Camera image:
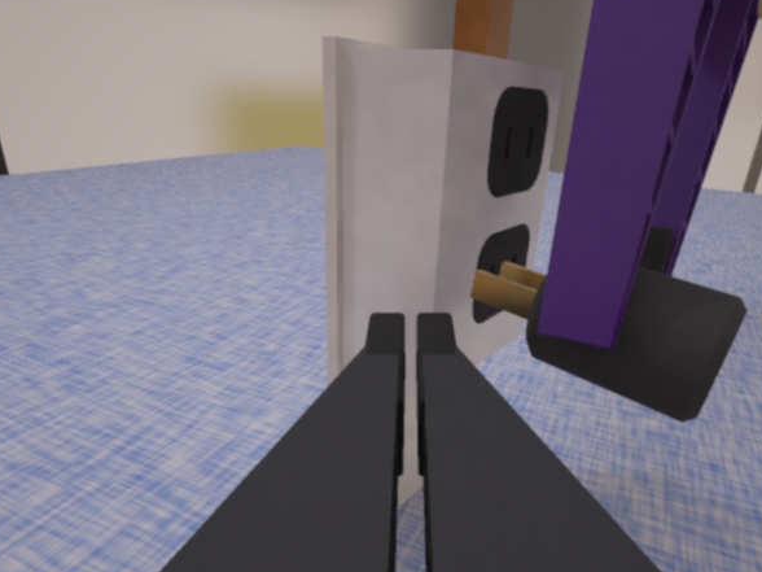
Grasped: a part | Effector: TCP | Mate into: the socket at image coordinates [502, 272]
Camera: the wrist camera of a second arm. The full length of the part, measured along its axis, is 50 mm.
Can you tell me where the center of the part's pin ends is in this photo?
[487, 278]
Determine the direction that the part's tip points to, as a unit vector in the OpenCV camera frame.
[-0.78, -0.37, 0.50]
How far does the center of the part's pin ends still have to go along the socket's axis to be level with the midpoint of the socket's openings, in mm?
9.4 mm
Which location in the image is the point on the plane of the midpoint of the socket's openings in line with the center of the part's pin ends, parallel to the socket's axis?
[453, 269]
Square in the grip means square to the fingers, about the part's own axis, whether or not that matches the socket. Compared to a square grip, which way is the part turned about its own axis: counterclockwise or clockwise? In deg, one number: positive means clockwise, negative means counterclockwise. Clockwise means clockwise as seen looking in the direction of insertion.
-26
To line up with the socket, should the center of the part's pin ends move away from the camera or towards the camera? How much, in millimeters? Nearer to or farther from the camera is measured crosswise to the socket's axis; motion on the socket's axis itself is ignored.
28.6 mm away
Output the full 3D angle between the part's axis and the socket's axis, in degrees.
5
